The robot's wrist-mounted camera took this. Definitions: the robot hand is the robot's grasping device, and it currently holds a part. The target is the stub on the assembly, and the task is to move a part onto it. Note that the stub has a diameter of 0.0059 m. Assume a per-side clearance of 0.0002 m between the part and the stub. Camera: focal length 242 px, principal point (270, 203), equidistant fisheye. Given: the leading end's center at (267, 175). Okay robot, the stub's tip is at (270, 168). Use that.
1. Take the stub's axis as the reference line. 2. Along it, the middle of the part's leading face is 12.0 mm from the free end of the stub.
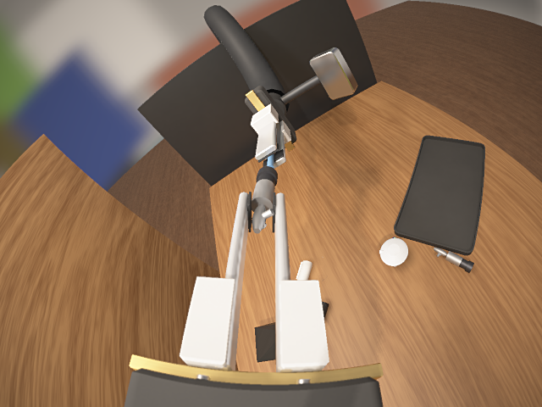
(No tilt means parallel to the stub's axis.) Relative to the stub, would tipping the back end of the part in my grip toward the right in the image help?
Yes

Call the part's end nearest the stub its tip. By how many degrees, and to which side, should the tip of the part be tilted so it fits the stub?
4° to the left

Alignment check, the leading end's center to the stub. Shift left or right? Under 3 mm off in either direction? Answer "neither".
neither

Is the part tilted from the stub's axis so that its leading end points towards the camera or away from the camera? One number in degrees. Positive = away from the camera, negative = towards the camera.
4

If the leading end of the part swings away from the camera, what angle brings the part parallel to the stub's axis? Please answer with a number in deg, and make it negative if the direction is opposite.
-4
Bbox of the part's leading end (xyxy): [257, 166, 277, 184]
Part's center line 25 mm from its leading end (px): (264, 191)
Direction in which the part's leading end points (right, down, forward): [0.08, -0.55, 0.83]
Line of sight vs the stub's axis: 29°
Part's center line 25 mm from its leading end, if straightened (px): (266, 193)
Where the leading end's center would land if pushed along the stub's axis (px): (267, 168)
